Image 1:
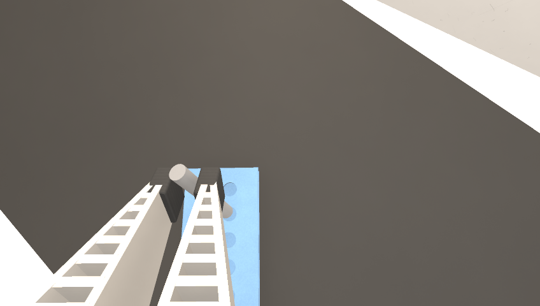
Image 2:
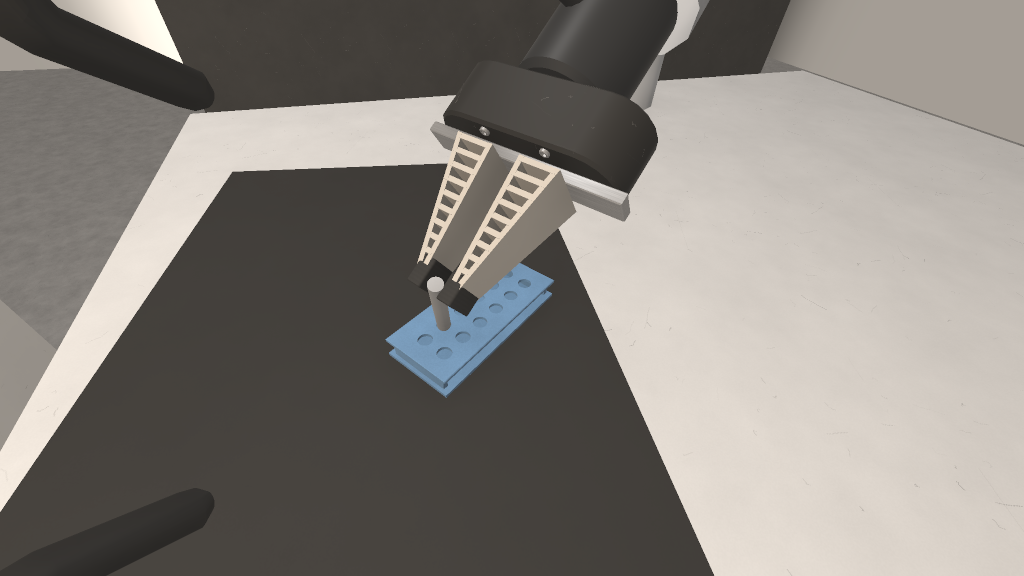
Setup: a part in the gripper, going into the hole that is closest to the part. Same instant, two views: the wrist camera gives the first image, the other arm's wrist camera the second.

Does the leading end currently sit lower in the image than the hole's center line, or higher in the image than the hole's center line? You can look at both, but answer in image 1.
Higher
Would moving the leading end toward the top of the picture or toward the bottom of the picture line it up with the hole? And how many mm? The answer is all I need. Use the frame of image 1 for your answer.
1 mm down
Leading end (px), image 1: (226, 211)
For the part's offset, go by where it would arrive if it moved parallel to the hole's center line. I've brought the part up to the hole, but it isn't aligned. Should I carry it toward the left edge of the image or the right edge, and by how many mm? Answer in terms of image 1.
The right edge, 1 mm
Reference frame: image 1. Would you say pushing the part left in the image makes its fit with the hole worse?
Yes
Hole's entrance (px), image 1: (229, 213)
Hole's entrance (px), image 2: (444, 324)
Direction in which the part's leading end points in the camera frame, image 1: [0.26, 0.51, 0.82]
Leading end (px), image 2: (443, 324)
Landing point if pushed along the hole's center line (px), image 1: (227, 211)
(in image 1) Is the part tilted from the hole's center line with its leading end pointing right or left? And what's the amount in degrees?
15 degrees right
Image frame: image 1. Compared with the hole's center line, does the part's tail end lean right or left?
Left
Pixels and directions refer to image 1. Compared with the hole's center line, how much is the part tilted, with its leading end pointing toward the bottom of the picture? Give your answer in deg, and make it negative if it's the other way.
16
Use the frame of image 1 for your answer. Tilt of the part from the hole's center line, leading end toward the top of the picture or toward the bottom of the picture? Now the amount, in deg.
16 degrees down
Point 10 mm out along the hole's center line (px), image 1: (226, 213)
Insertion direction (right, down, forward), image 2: [-0.04, 0.74, 0.68]
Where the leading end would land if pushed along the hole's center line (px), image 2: (444, 326)
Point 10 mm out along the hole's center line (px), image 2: (442, 312)
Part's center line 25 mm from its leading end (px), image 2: (440, 307)
